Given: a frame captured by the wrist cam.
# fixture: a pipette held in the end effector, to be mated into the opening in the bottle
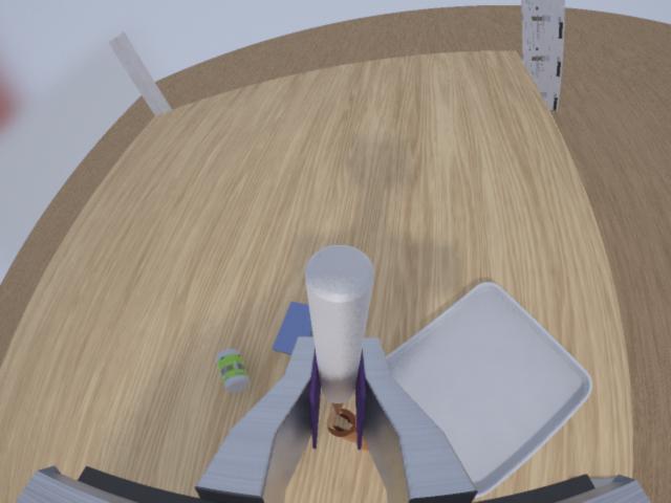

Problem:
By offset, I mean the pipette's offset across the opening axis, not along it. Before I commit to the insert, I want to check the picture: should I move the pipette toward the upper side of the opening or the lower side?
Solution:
Move it toward the lower side in the picture.
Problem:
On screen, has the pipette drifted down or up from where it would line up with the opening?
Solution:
Up
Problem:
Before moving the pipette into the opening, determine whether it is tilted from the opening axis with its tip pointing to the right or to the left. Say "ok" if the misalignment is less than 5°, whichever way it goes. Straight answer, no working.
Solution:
Left
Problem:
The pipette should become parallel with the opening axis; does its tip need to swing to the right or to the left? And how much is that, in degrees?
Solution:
Right, 16°
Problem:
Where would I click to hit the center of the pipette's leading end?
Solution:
[337, 413]
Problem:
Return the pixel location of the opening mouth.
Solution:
[341, 422]
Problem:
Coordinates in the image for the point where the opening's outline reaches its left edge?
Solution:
[332, 423]
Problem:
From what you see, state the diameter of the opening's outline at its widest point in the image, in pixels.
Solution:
18 px
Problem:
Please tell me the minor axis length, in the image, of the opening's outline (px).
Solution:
17 px
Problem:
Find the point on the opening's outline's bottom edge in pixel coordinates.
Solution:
[341, 431]
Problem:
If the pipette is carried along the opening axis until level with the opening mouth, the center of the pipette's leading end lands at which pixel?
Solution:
[345, 418]
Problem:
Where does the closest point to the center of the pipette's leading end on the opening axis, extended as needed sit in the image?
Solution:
[332, 418]
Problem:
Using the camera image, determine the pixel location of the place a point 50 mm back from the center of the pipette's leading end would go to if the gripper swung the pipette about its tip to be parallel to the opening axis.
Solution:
[302, 391]
